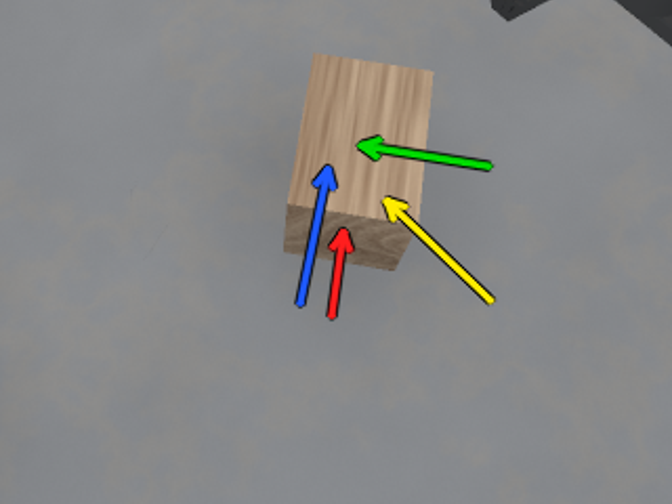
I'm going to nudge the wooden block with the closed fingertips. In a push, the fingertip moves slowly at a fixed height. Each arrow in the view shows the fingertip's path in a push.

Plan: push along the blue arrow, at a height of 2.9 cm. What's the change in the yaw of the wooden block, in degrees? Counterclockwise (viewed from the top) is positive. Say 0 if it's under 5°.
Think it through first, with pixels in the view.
The push goes from (300, 303) to (328, 169).
In the view, it goes mostly up.
The center of mass is at (355, 165). Projected to the push's height, it's at (358, 154).
The push's line passes left of the center of mass.
Pushing up, left of the center of mass, turns it clockwise.
Answer: -29
